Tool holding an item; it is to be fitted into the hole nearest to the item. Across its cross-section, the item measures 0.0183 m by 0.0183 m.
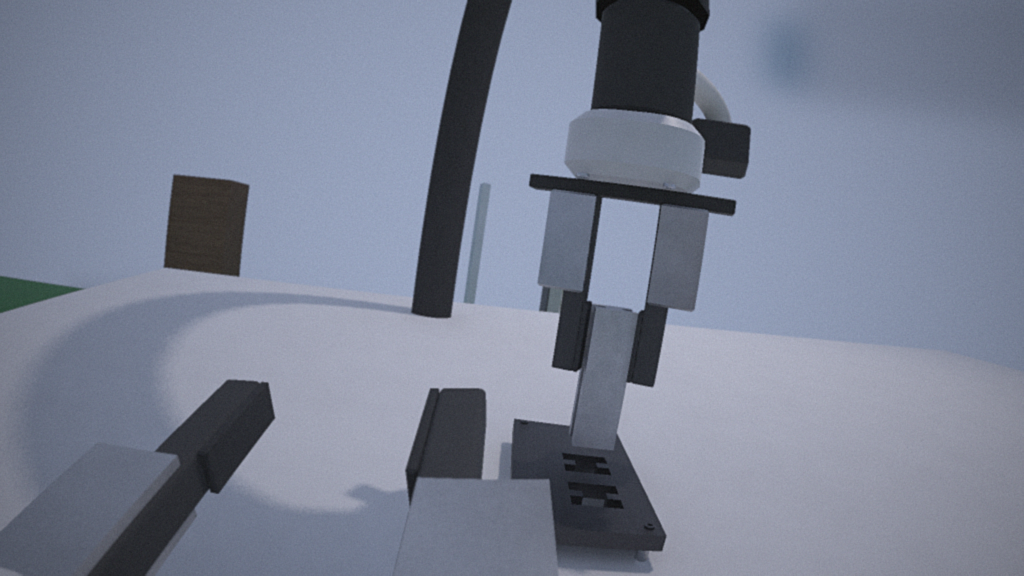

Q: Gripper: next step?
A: It's lined up and straight, so push it straight in.

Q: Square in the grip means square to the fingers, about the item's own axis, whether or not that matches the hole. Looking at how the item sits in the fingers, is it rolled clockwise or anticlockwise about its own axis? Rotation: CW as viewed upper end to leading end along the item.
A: Anticlockwise

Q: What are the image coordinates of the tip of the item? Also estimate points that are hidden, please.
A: (590, 440)

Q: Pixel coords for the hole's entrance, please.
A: (586, 463)

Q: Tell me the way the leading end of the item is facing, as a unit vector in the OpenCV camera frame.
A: [-0.14, 0.99, 0.08]

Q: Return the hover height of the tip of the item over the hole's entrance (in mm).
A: 11.5

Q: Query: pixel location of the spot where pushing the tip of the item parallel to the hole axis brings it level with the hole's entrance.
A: (585, 463)

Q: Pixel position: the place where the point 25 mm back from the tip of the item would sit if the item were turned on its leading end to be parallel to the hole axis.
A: (600, 388)

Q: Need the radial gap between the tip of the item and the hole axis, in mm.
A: 0.0
